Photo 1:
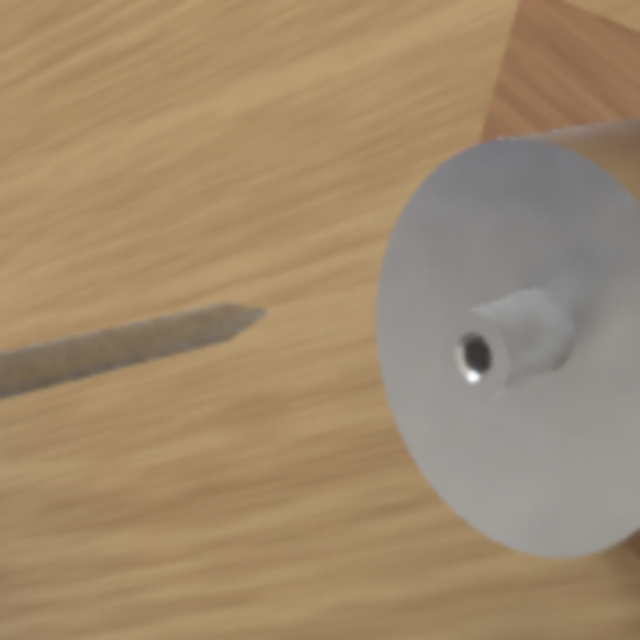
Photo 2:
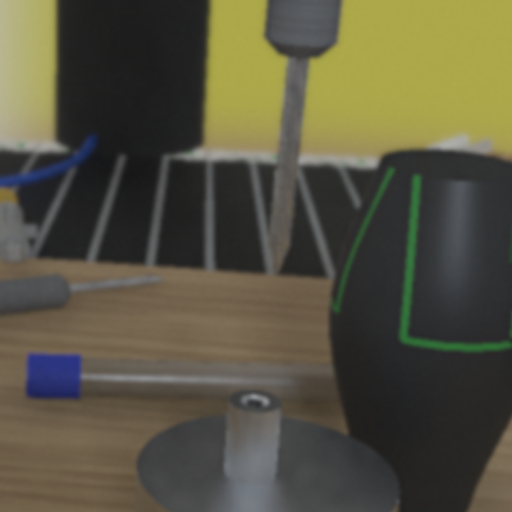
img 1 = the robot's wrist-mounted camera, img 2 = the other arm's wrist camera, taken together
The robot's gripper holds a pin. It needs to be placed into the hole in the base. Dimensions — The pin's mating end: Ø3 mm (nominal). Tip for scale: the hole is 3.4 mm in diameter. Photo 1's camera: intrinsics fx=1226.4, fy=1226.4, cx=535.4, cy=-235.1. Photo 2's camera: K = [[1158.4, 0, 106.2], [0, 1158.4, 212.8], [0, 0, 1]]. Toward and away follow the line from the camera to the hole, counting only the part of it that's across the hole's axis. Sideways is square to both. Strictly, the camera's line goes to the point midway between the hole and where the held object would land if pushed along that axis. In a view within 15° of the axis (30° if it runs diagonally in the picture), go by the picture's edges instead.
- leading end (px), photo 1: (266, 311)
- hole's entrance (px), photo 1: (474, 356)
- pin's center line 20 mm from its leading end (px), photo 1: (59, 361)
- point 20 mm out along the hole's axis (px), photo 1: (336, 412)
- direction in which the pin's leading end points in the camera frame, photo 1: [0.57, 0.18, 0.80]
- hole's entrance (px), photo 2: (255, 401)
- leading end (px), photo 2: (275, 274)
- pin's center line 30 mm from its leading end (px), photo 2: (297, 67)
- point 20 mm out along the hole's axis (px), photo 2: (263, 281)
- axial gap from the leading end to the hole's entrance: 24.4 mm
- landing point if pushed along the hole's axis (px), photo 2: (264, 428)
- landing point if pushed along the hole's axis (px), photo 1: (440, 262)
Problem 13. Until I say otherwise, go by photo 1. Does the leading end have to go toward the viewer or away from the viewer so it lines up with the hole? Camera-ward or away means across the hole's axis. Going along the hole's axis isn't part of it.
toward
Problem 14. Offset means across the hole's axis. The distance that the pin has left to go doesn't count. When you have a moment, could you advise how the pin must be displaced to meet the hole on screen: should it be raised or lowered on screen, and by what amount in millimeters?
Lowered, 9.3 mm
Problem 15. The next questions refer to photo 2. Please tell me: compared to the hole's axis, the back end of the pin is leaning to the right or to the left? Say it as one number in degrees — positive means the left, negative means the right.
-1.5
